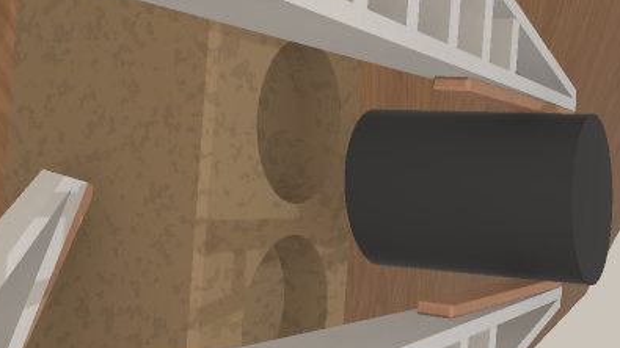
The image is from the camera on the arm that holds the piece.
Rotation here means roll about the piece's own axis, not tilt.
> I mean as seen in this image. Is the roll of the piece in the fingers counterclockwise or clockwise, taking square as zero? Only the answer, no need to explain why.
counterclockwise

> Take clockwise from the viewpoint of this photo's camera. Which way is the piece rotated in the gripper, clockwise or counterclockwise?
counterclockwise

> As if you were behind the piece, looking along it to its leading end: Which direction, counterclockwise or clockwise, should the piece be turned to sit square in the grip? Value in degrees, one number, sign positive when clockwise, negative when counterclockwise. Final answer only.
+14

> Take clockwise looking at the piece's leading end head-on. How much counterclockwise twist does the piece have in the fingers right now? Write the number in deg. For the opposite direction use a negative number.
-14
